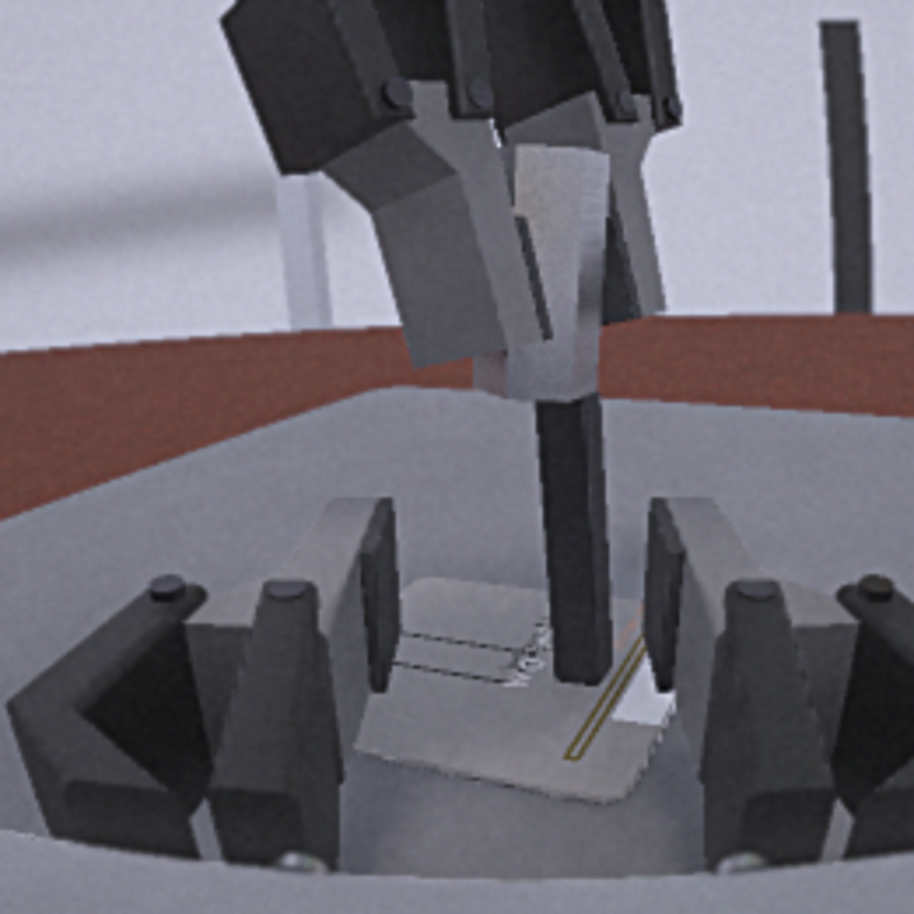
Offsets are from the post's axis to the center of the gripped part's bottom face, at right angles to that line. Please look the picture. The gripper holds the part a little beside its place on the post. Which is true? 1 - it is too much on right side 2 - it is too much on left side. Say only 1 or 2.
2
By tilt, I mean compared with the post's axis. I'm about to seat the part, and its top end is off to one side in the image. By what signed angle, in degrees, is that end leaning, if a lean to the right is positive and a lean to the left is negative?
7.0°
